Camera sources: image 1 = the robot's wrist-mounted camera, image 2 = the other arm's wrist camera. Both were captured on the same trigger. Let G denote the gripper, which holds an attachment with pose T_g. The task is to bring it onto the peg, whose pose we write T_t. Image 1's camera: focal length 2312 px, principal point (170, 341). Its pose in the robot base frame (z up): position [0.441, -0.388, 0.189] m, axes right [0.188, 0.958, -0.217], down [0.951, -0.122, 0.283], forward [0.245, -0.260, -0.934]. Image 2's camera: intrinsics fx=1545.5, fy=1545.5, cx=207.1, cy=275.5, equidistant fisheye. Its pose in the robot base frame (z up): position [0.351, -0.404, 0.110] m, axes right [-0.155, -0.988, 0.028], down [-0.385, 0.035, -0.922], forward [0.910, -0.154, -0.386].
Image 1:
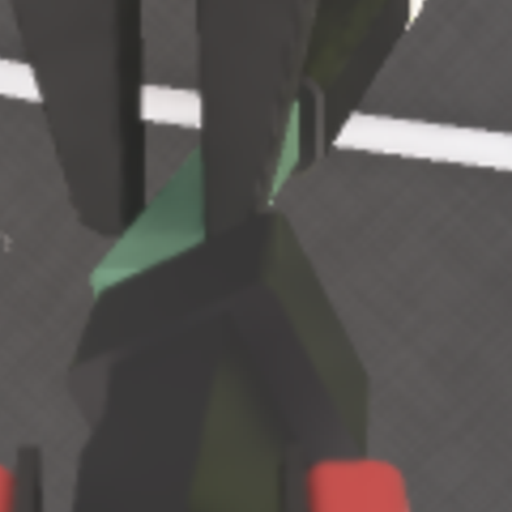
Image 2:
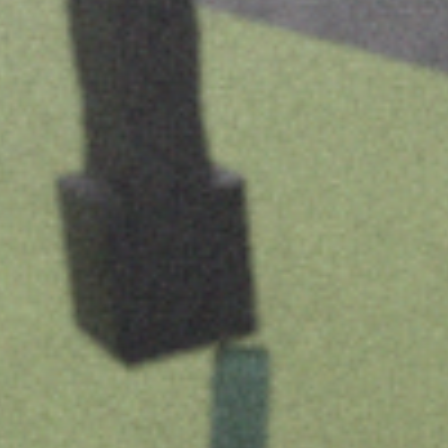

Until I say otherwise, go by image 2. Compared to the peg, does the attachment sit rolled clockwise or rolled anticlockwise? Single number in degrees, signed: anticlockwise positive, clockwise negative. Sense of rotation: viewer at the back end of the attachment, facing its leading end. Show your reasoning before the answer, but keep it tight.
Across its leading end, its midline runs from (96, 348) to (231, 314)
Matched to the peg, that would run from (92, 336) to (238, 325)
So it's rolled about 26° anticlockwise
Answer: 26
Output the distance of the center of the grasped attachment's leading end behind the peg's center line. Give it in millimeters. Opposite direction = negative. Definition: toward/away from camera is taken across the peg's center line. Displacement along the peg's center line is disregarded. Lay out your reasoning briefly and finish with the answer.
Image 2: leading end at (165, 331), peg at (242, 350)
Image 1: leading end at (233, 339), peg at (128, 315)
Let g be the gap along the axis, d the offset away from image 2's camera, and s the offset to the right in image 2
s ≈ -7.1 mm
In image 2 it looks 1.4 mm out along the axis: 0.92 g + 0.38 d + 0.01 s = 1.4
In image 1 it looks 6.3 mm across the axis (right is positive): 0.6 d - 0.8 s = 6.3
Solving: g = 1.2 mm, d = 1.0 mm
Answer: 1.0
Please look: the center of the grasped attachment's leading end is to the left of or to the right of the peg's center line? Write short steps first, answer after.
Leading end at (165, 331), peg at (242, 350)
Gap along the axis ≈ 1.3 mm
Pushed straight on, it lands at (164, 344)
Its miss has a component of 78.1 px to the left
Scale that way ≈ 10.97 px/mm
Offset = 78.1 / 10.97 = 7.1 mm
Answer: Left
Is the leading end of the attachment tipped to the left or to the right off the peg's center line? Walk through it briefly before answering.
Leading end at (165, 331)
20 mm back along its center line: (141, 118)
If it were straight, that would be at (171, 117)
The difference has a component of 30.2 px to the left
At about 11.47 px/mm, that's 30.2 / 11.47 = 2.6 mm
Its back end leans asin(2.6 / 20) = 7° that way, so its leading end points to the right
Answer: Right
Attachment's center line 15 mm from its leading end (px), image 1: (215, 428)
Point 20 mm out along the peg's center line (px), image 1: (44, 428)
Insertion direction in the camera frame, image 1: [0.22, -0.33, 0.92]
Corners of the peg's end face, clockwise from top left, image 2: (220, 341), (265, 343), (265, 360), (219, 358)
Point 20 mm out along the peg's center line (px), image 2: (252, 137)
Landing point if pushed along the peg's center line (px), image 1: (237, 333)
